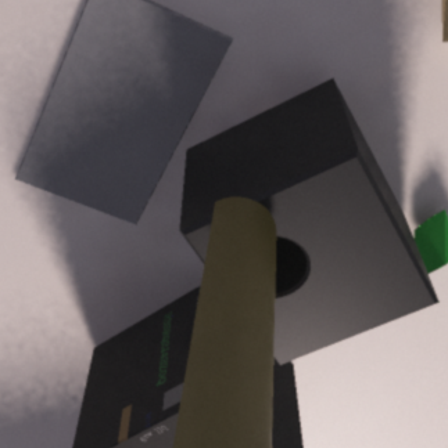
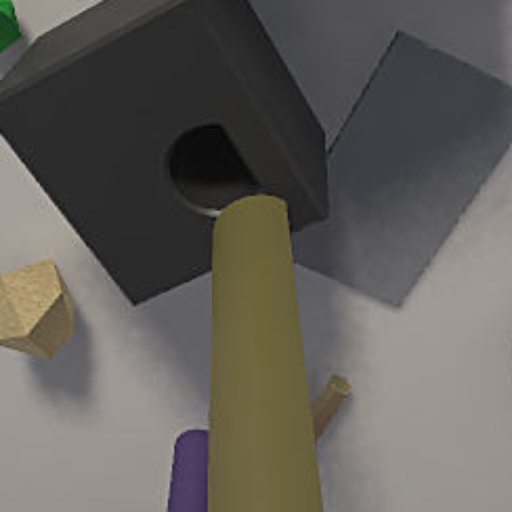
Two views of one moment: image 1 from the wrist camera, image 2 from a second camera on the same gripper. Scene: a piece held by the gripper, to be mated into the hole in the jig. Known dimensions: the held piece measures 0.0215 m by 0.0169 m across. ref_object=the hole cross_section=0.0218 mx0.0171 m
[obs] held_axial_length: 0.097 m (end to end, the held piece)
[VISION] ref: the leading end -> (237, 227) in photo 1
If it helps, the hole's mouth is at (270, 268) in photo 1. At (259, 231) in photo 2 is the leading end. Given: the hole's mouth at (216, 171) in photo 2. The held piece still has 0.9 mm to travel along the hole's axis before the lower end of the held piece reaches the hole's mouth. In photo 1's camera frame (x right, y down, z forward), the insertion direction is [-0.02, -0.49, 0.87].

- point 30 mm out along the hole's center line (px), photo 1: (277, 345)
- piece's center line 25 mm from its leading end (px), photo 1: (231, 284)
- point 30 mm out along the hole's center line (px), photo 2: (201, 245)
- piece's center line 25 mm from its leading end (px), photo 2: (263, 301)
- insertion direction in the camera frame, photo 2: [0.02, -0.44, 0.90]
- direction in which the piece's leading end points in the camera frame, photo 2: [-0.07, -0.48, 0.88]
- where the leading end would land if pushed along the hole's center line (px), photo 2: (259, 229)
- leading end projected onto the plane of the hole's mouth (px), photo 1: (237, 225)
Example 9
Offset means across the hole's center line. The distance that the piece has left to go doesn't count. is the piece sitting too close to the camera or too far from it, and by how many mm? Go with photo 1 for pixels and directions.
too close to the camera, 16.0 mm
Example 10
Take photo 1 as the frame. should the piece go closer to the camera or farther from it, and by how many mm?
farther from the camera, 16.0 mm
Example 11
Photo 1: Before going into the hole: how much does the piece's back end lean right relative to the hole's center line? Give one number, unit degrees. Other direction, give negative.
-5
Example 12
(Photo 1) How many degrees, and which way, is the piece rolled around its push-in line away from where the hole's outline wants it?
29° clockwise.
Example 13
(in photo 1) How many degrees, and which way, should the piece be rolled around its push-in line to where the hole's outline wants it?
29° counterclockwise.
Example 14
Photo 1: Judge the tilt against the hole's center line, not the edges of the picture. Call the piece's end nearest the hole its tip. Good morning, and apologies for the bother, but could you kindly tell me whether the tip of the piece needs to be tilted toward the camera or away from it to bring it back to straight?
Toward
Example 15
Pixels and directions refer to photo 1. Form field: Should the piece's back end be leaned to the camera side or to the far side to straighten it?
The back end should be leaned 3° to the far side.
